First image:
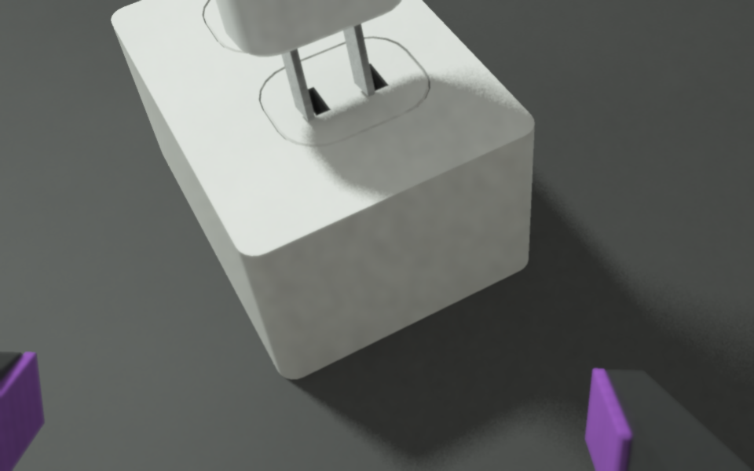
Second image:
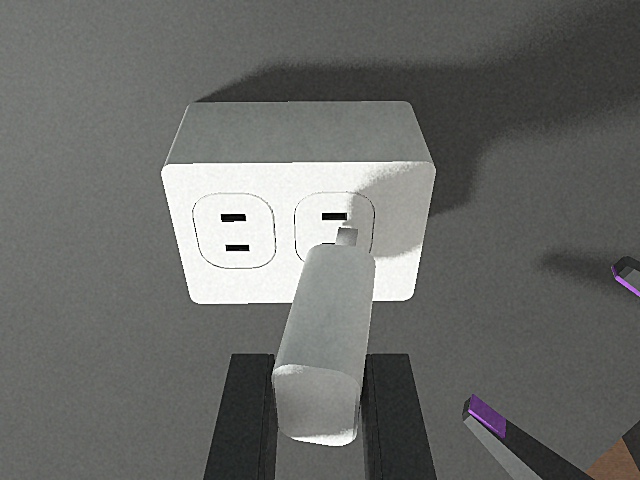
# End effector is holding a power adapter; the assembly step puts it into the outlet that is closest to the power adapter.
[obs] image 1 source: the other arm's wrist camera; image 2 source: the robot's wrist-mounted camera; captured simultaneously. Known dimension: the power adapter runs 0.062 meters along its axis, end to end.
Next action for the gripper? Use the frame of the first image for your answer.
Swing the power adapter's tail end 3 deg right and 11 deg to the near side, pivoting on its tip. Move the power adapter 2.0 mm right and 5.5 mm to the far side. Then push it straight in.
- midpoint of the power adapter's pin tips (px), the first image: (335, 101)
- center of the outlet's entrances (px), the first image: (344, 88)
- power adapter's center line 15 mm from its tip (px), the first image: (319, 32)
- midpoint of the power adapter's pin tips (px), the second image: (347, 244)
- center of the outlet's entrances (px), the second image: (334, 231)
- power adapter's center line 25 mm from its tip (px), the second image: (337, 298)
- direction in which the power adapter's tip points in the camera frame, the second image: [0.17, -0.63, 0.76]
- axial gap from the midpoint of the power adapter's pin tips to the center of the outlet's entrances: 1.9 mm
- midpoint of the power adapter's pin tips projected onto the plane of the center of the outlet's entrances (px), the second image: (347, 240)
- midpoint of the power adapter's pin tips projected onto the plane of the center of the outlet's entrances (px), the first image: (336, 109)
